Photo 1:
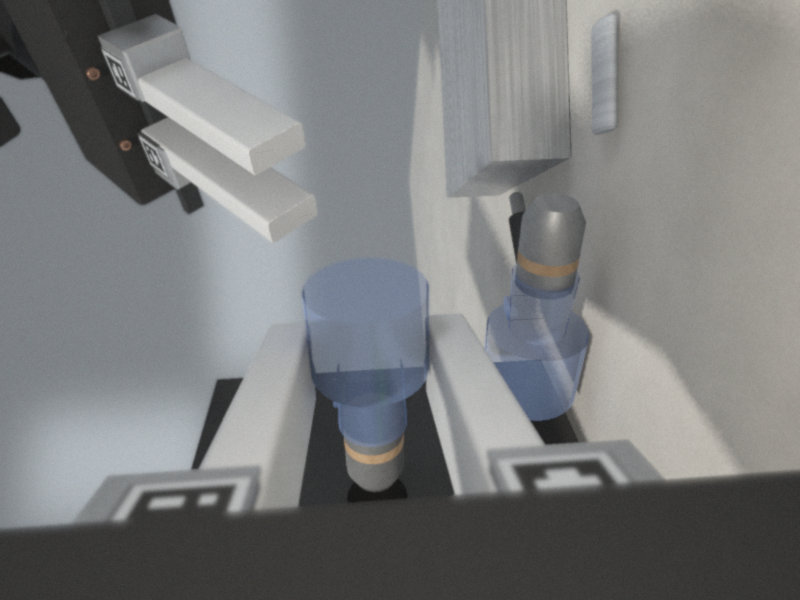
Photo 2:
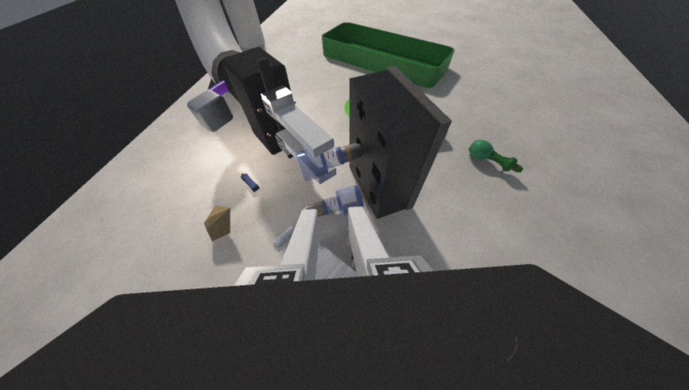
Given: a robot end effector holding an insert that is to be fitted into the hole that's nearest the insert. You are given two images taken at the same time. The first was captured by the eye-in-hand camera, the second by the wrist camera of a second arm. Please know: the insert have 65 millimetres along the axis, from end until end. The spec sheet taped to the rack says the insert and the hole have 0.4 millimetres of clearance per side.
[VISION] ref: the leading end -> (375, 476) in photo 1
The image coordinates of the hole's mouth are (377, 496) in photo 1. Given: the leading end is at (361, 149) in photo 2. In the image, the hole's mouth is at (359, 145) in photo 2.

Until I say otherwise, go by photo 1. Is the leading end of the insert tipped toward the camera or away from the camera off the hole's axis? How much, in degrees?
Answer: 0°
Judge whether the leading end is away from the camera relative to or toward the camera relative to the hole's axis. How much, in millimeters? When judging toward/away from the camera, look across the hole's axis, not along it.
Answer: 6.7 mm away
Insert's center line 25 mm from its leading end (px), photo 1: (372, 413)
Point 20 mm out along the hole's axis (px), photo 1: (374, 447)
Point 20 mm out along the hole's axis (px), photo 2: (341, 150)
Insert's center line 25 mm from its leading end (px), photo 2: (338, 156)
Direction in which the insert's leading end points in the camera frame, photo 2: [0.93, -0.31, 0.18]
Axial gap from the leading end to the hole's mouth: 0.7 mm
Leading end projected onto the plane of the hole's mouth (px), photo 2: (361, 149)
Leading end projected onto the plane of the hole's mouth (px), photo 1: (376, 477)
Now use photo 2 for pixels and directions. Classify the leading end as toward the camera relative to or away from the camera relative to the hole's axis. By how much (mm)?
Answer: 4.7 mm toward
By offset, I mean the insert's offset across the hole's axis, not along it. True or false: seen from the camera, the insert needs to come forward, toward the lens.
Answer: False
